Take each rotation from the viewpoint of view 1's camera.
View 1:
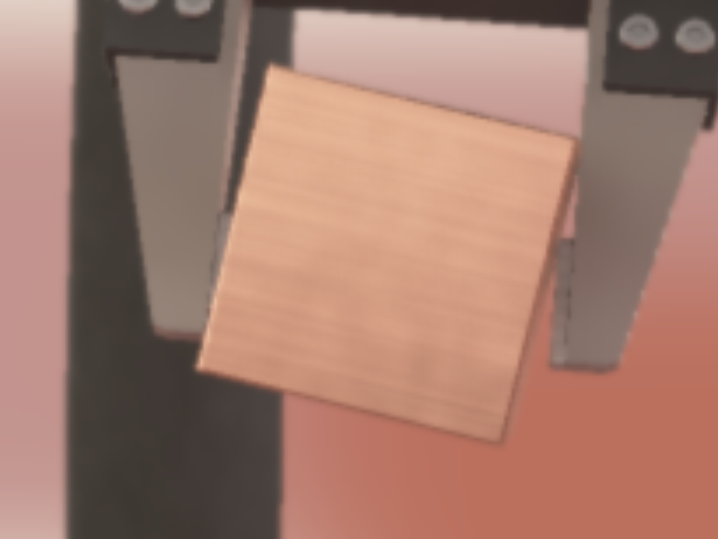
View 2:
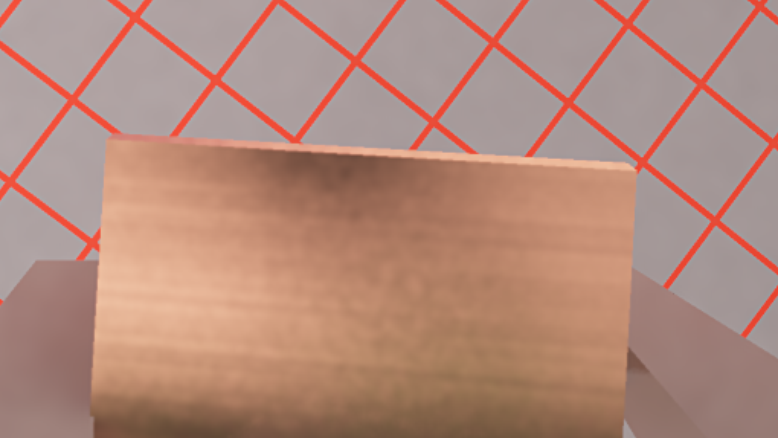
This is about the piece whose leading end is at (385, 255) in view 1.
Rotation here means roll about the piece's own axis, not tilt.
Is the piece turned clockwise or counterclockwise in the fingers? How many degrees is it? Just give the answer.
clockwise, 9 degrees
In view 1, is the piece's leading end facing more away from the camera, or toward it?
toward
